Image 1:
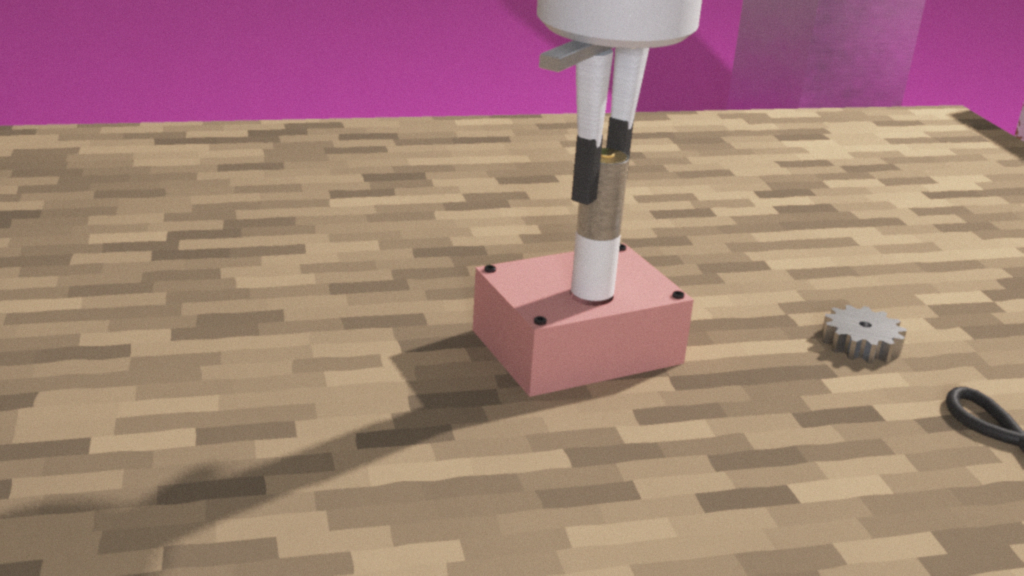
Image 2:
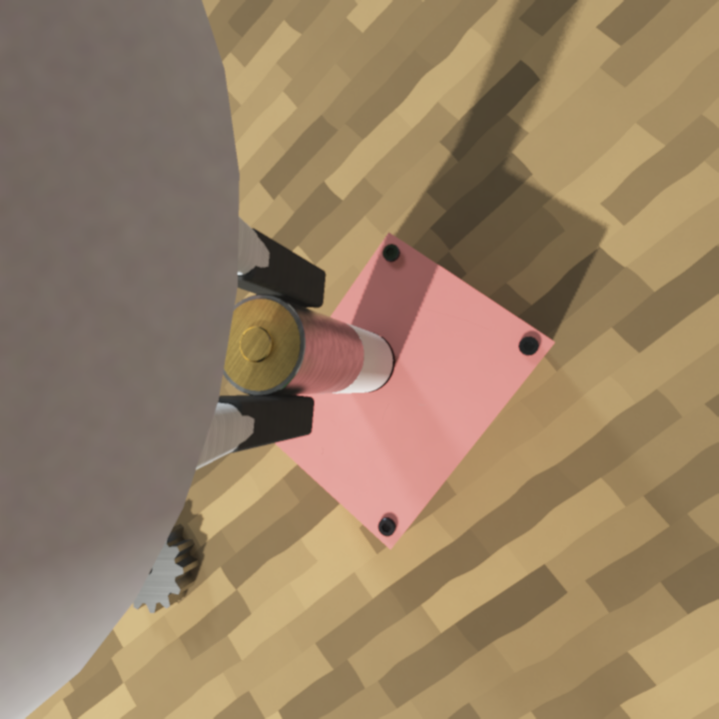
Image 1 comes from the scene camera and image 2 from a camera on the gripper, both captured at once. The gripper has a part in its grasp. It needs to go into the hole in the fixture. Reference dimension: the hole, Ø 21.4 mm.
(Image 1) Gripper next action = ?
It's lined up and straight, so guide it straight in.
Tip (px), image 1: [592, 290]
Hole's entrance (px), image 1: [591, 295]
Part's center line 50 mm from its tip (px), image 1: [602, 195]
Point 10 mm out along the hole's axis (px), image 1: [593, 276]
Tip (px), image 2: [363, 361]
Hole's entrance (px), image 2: [365, 362]
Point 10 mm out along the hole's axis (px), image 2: [356, 360]
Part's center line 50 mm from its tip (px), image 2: [300, 351]
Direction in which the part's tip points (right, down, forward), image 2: [0.33, 0.05, 0.94]
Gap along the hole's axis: 2.3 mm
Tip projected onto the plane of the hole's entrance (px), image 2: [365, 362]
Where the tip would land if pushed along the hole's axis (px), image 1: [591, 295]
